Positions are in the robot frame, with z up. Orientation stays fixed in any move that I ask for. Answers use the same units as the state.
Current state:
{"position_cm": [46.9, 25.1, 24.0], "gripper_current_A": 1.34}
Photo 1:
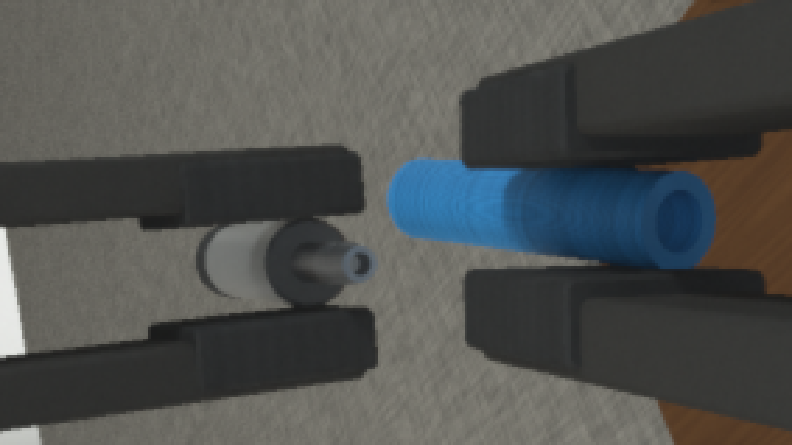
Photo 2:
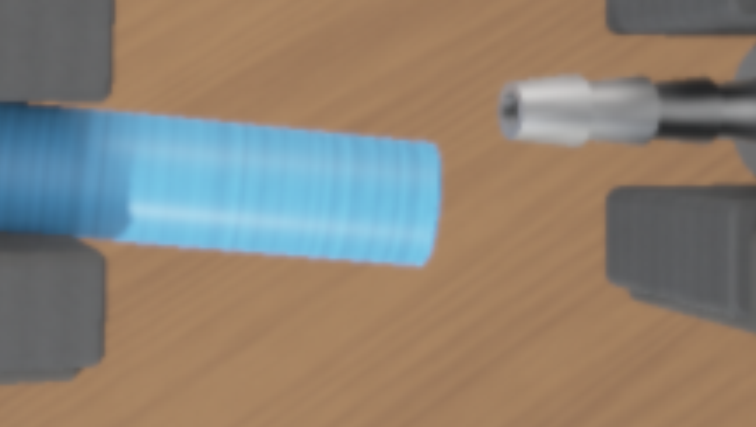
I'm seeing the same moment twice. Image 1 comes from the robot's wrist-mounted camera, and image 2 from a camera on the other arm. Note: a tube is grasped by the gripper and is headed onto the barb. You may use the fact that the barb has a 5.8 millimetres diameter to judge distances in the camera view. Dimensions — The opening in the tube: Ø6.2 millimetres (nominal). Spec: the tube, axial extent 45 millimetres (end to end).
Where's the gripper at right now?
[46.9, 25.1, 24.0]
